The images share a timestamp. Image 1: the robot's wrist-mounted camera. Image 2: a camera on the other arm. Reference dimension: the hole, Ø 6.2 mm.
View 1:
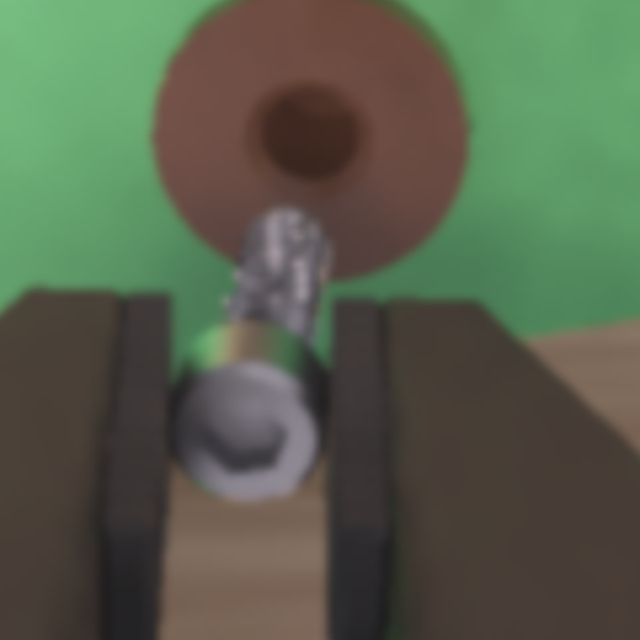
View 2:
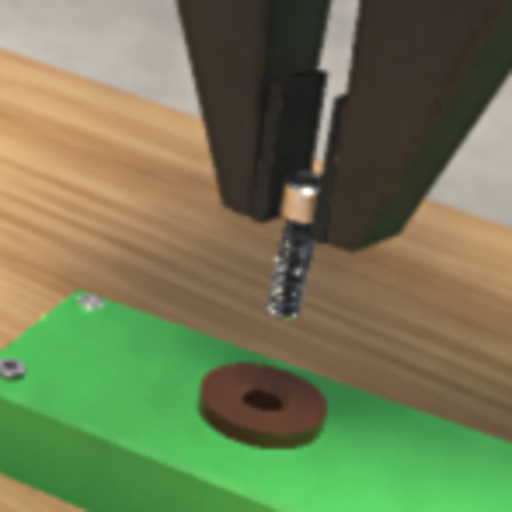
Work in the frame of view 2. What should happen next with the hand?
It's lined up and straight, so push it straight in.
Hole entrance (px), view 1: [309, 140]
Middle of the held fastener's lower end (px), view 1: [286, 248]
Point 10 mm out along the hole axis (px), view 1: [294, 208]
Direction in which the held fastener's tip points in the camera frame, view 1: [0.10, -0.32, 0.94]
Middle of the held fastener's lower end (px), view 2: [282, 311]
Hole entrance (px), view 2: [263, 396]
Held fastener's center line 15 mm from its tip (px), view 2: [303, 220]
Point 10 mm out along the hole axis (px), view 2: [275, 341]
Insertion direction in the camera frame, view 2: [-0.06, 0.86, 0.51]
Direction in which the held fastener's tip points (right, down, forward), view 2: [-0.07, 0.86, 0.51]
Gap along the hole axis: 15 mm
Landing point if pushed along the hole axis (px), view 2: [263, 396]
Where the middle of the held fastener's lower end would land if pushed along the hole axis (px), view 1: [309, 141]
